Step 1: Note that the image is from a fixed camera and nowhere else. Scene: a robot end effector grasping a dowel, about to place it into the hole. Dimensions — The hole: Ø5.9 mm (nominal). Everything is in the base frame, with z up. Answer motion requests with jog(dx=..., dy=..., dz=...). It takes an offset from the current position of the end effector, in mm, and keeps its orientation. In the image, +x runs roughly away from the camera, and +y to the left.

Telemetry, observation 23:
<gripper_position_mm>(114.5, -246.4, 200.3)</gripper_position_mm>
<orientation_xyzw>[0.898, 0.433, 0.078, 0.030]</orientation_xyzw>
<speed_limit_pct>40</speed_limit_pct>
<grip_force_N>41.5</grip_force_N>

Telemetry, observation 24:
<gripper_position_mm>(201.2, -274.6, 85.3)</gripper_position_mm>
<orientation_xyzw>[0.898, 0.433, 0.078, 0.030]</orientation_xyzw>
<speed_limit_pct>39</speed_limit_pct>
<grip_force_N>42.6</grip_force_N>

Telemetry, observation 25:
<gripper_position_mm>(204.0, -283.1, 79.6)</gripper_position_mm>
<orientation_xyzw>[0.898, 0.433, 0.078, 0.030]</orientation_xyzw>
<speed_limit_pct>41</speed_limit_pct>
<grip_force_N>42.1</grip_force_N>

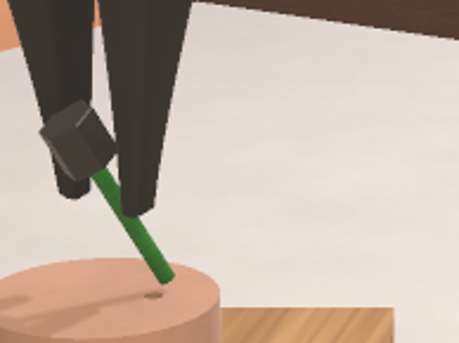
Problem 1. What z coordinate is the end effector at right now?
79.6 mm

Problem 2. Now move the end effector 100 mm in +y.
jog(dx=0.0, dy=100.0, dz=0.0)
